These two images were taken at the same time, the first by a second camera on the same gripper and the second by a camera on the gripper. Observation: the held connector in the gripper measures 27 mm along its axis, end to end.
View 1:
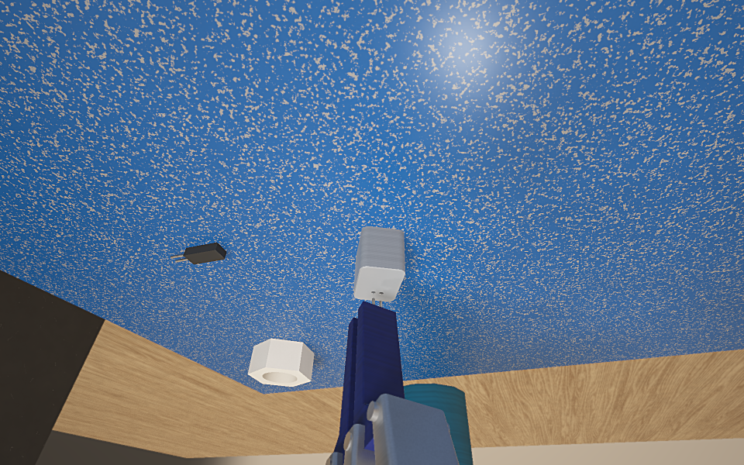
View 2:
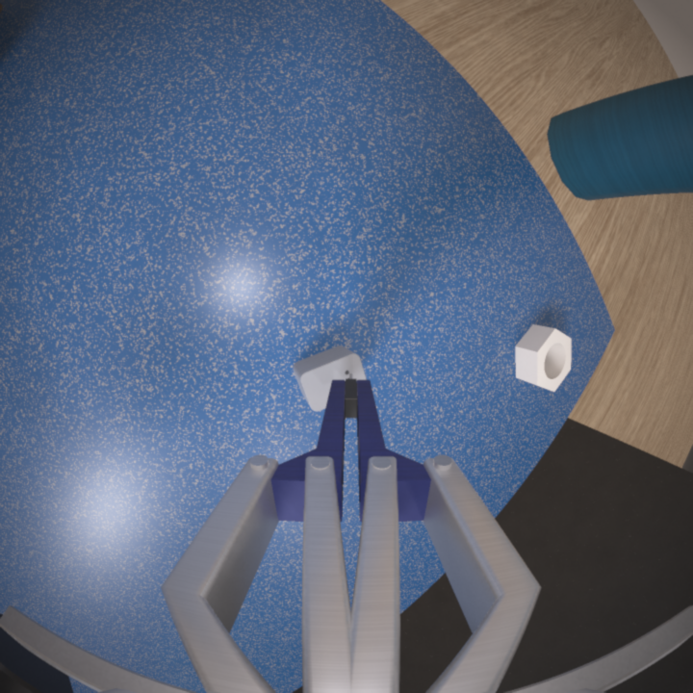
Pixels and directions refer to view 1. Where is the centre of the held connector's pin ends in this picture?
[377, 300]
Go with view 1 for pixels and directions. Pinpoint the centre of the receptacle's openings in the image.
[377, 293]
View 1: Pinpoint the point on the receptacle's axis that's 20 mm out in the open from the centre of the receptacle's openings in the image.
[376, 336]
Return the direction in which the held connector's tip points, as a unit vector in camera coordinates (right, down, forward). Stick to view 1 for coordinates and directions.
[0.00, -0.53, 0.85]
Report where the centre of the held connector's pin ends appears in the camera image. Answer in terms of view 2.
[351, 378]
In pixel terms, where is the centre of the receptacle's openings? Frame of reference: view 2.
[348, 376]
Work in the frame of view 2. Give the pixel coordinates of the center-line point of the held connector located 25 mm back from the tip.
[351, 406]
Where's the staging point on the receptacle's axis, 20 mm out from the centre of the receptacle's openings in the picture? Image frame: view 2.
[364, 389]
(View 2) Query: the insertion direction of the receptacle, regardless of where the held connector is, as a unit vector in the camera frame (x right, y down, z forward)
[-0.32, -0.19, 0.93]
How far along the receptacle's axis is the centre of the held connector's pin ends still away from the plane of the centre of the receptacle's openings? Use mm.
4 mm
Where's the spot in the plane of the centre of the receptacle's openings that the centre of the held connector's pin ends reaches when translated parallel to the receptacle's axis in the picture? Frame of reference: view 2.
[348, 376]
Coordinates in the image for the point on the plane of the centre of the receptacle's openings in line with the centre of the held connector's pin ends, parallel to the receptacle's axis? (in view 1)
[377, 292]
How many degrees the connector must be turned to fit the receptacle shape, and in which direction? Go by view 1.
16° counterclockwise
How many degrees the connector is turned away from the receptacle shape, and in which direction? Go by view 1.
16° clockwise
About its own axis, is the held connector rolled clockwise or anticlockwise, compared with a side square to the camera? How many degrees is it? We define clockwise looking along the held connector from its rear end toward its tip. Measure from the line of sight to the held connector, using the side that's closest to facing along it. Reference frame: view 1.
Unclear from this view: somewhere between 35° clockwise and 7° anticlockwise. A closer look or another angle would help.
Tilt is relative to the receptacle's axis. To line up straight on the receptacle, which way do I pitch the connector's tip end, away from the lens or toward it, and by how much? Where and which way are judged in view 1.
Toward the lens, 20°
